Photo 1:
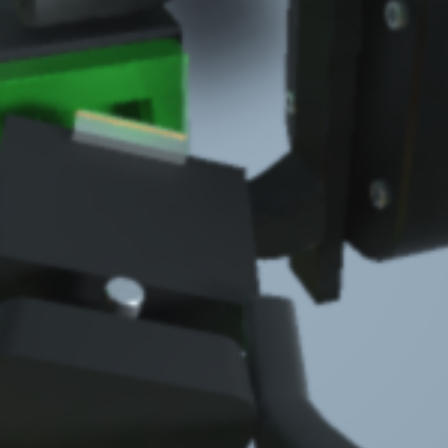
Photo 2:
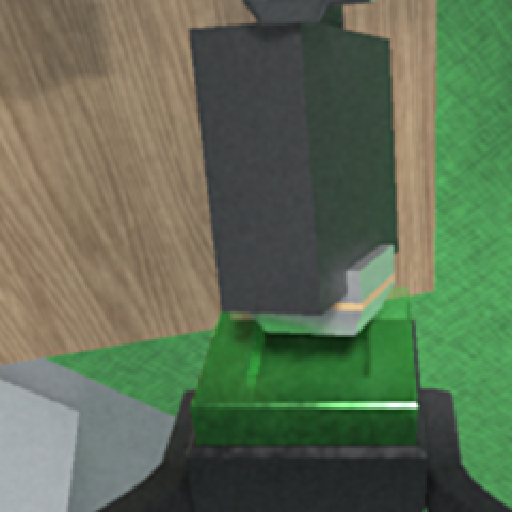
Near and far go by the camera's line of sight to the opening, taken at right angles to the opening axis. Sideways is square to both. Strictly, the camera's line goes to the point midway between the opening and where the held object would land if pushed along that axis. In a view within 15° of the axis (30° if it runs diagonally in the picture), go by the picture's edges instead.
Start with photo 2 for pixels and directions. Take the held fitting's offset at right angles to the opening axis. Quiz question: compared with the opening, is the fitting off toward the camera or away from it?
Toward it
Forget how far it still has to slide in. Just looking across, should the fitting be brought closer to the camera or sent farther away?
farther away
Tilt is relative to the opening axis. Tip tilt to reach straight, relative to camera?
17° away from the camera.
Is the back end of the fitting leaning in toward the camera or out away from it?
away
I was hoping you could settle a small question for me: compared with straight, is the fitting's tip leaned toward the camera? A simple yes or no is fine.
Yes
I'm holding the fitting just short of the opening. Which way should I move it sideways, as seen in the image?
Left.
